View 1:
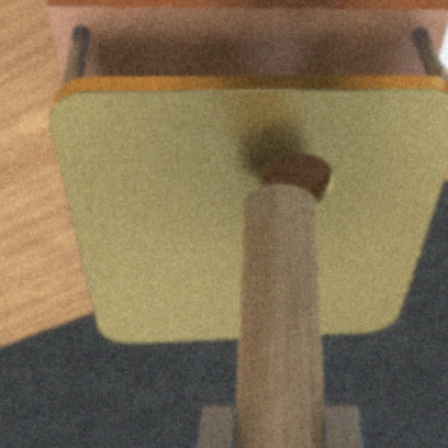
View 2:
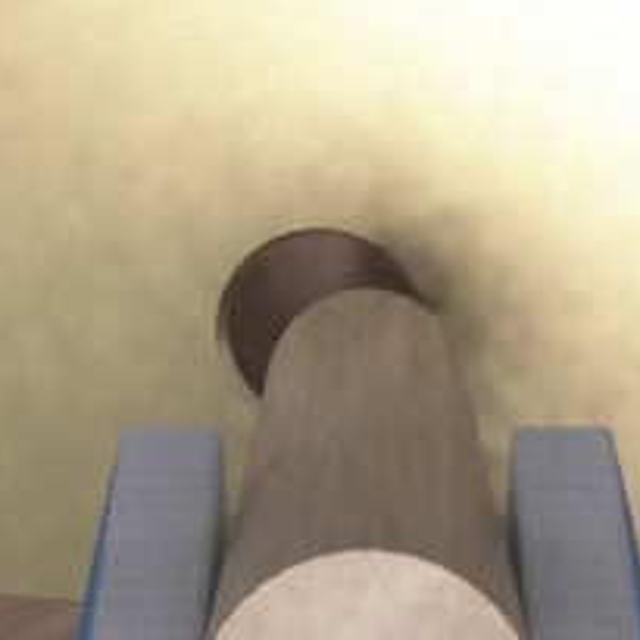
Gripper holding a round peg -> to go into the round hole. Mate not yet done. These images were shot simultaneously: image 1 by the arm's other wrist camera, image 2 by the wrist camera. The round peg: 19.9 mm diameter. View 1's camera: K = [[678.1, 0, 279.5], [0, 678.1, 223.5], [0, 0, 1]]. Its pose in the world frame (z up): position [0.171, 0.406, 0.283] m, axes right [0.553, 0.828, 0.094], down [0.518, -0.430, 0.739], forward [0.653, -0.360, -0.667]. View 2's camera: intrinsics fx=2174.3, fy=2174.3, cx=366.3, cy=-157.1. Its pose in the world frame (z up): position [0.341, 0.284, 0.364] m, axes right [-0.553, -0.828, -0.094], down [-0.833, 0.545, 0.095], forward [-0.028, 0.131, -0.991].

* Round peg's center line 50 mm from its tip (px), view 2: (366, 524)
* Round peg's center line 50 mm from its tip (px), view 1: (279, 381)
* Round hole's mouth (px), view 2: (321, 333)
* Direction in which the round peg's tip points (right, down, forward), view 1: [0.00, -0.83, 0.56]
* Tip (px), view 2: (366, 390)
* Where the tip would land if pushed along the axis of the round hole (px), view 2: (376, 353)
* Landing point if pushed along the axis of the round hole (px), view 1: (276, 178)
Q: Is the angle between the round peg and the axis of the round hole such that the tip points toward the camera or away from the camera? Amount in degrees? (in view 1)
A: Toward, 7.6°
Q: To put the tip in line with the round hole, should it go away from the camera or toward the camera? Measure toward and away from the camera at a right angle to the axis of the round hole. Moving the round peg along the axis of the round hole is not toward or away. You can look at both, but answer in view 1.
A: Away
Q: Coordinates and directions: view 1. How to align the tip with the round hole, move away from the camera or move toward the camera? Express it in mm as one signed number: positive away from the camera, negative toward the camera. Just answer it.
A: 2.7
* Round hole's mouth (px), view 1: (296, 182)
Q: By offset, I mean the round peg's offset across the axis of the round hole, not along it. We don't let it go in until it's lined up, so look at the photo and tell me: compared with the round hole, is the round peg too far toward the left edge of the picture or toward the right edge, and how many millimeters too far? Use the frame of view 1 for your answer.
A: Toward the left edge, 5.5 mm
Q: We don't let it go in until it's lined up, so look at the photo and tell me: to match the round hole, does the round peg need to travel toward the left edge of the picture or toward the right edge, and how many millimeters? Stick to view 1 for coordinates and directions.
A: Toward the right edge, 5.5 mm
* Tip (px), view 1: (279, 206)
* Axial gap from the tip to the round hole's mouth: 10.9 mm
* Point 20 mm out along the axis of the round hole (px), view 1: (304, 234)
